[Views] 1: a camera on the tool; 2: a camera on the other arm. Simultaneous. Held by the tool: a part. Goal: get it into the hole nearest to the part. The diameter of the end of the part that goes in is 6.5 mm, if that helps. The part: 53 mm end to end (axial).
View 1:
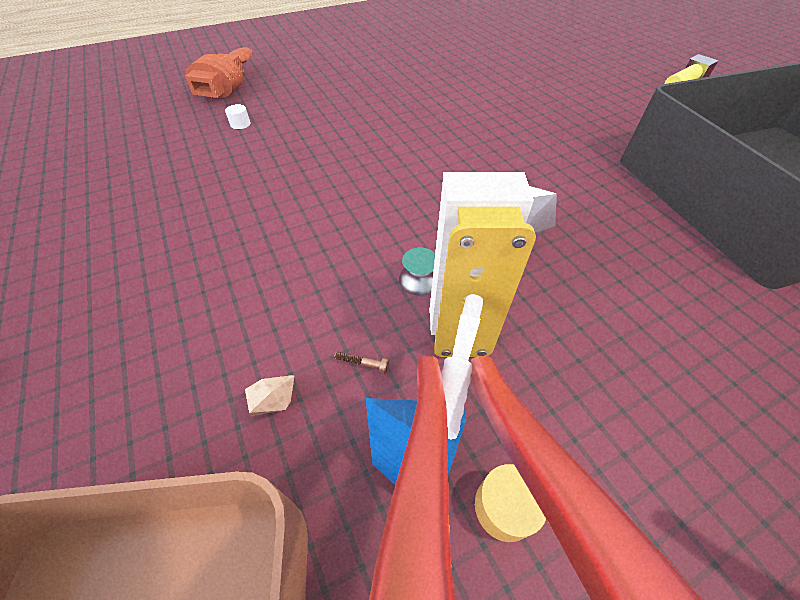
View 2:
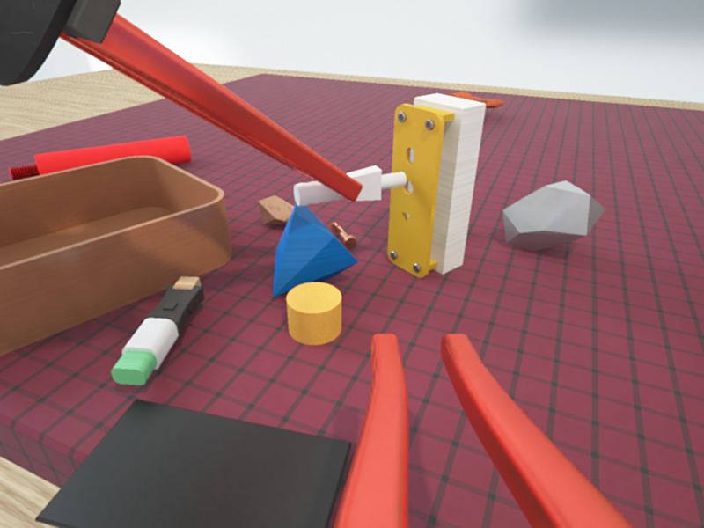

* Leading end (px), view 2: (403, 178)
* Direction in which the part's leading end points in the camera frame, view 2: [0.93, -0.20, 0.32]
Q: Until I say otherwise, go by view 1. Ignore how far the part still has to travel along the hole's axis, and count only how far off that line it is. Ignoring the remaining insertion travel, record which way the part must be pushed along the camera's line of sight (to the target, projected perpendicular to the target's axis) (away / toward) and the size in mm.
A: Away, 5.1 mm
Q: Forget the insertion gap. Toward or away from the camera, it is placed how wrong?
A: Too much toward the camera
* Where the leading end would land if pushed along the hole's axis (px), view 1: (473, 292)
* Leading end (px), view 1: (474, 299)
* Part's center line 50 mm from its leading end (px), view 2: (302, 194)
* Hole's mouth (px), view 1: (470, 300)
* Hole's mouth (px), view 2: (407, 187)
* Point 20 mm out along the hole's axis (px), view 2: (377, 197)
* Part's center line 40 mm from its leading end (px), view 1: (451, 394)
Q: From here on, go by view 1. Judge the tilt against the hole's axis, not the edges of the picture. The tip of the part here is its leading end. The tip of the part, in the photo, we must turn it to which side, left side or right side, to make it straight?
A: left
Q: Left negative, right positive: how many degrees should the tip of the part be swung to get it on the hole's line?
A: -17°
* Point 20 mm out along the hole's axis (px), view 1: (476, 343)
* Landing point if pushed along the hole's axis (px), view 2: (408, 177)
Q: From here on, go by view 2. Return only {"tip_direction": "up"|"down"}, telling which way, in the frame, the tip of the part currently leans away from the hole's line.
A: {"tip_direction": "down"}
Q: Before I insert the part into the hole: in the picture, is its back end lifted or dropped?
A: Lifted
